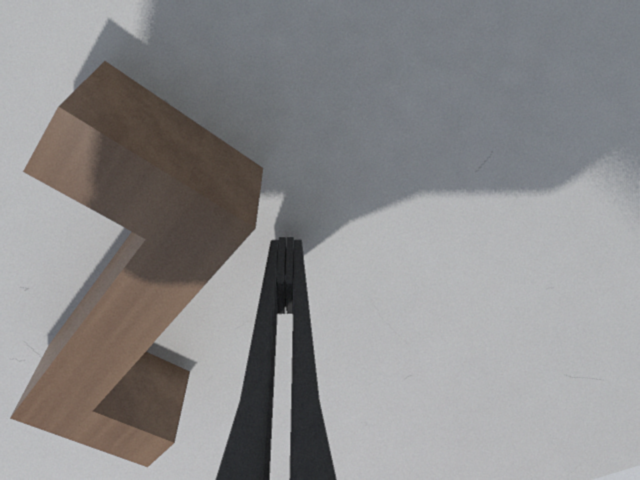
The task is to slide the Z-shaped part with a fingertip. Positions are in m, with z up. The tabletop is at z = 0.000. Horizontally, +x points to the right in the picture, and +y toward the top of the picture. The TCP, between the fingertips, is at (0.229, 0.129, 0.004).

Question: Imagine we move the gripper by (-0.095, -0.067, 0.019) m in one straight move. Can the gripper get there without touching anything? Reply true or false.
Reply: false
